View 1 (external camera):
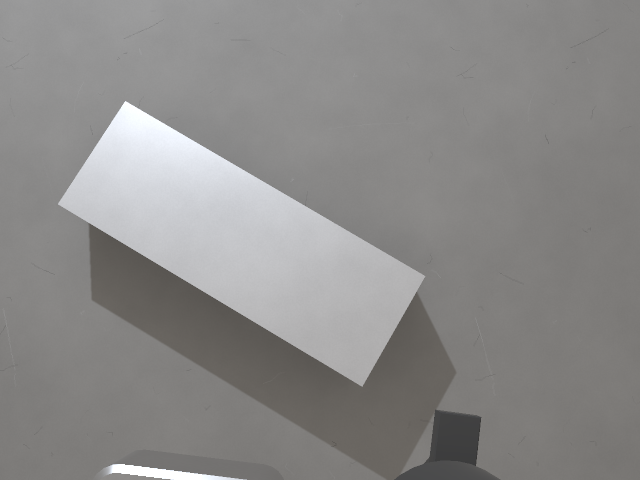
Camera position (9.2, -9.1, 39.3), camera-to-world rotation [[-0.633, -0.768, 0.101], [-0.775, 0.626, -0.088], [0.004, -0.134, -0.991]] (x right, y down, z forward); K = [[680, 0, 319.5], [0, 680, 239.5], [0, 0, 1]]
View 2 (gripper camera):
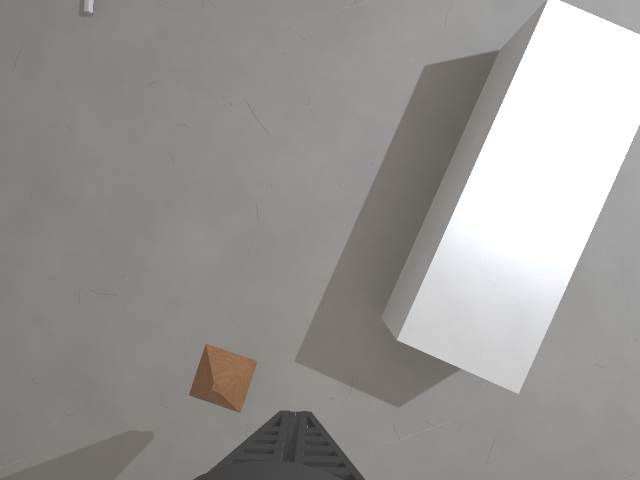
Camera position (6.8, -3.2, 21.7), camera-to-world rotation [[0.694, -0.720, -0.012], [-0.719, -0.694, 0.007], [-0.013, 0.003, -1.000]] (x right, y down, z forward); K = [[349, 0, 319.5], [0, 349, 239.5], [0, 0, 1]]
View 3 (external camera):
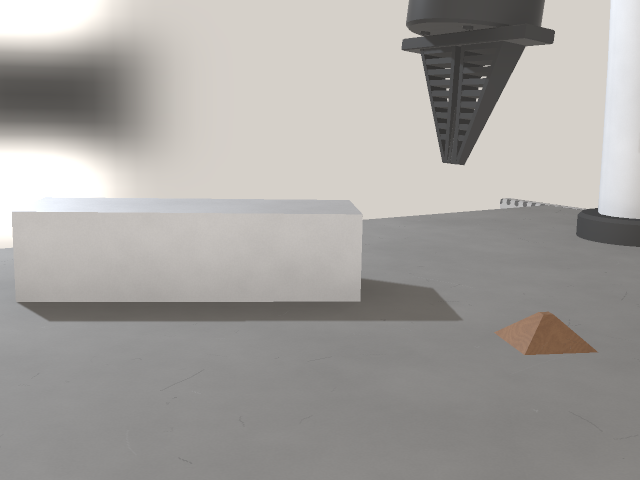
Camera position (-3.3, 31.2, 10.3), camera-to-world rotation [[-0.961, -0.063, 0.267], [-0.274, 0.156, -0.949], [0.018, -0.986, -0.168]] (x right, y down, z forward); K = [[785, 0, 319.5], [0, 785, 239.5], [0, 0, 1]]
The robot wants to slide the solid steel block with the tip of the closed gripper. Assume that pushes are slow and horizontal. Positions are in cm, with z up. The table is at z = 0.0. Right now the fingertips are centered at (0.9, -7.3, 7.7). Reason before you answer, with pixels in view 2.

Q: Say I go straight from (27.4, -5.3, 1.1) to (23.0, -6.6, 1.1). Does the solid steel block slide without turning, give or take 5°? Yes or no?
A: Center of mass: (508, 200)
Path: (596, 9) to (559, 79)
Looking along the push, its line passes 0.1 cm right of the center of mass.
That leaves almost no lever to turn it.
Answer: Yes
